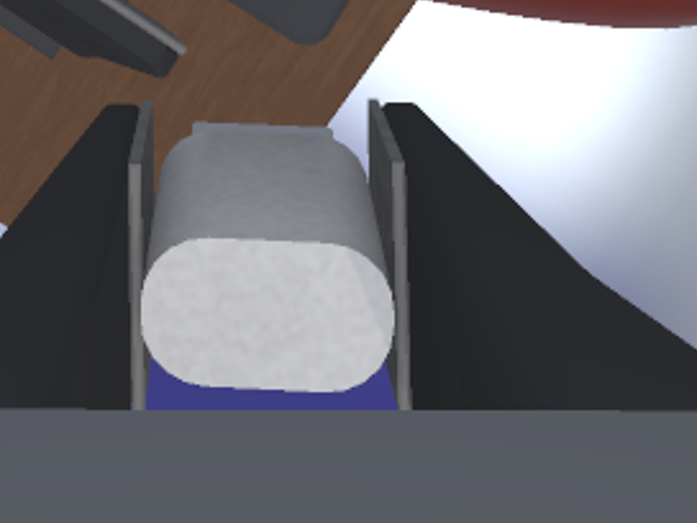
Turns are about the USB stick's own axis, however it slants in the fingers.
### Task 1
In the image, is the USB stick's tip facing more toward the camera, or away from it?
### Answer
away
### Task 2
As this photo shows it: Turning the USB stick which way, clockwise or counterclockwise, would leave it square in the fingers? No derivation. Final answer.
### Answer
counterclockwise
